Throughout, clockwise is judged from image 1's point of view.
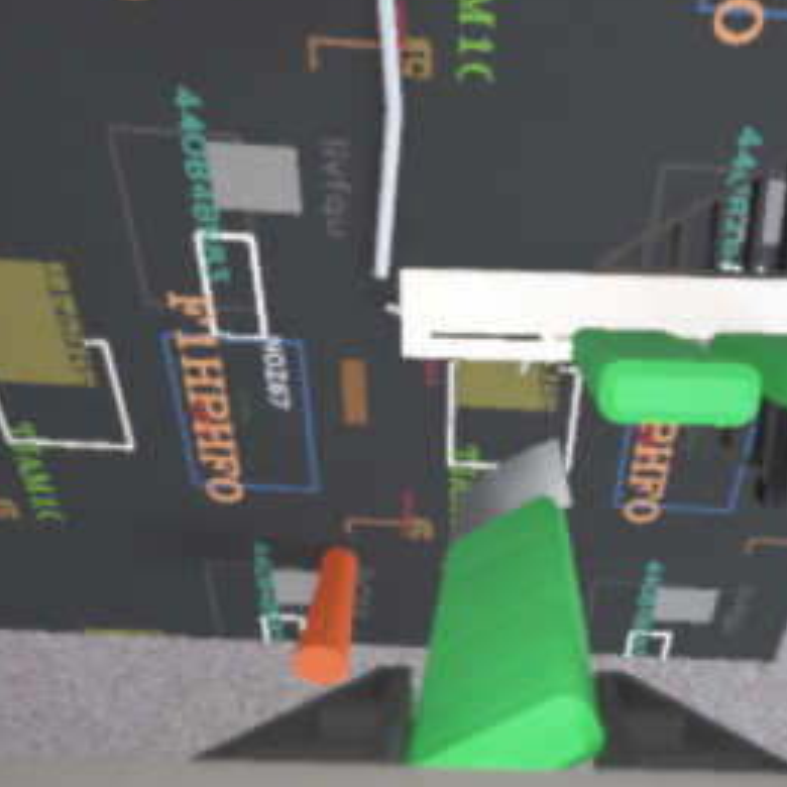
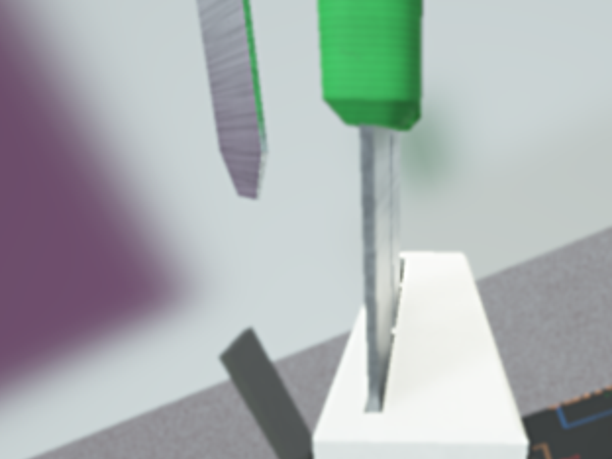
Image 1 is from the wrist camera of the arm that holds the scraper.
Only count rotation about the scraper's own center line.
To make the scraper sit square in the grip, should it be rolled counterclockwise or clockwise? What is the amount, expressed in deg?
Clockwise, 31°
